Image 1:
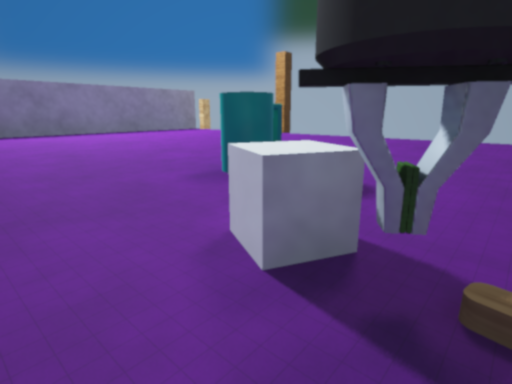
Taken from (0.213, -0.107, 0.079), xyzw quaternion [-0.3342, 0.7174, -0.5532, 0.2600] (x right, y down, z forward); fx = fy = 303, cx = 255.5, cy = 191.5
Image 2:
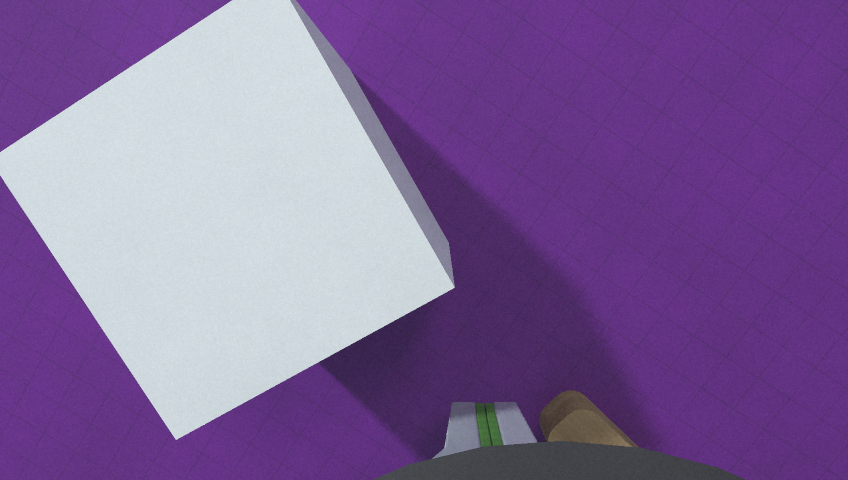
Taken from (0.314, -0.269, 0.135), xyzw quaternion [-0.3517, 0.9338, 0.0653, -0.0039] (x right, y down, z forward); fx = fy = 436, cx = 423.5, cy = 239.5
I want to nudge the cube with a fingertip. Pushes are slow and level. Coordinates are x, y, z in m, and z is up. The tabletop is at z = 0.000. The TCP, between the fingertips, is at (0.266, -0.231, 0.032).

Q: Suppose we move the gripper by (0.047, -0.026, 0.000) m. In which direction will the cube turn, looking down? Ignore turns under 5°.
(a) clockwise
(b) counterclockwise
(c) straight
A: b

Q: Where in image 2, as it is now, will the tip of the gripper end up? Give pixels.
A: (410, 224)

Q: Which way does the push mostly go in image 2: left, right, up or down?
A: up
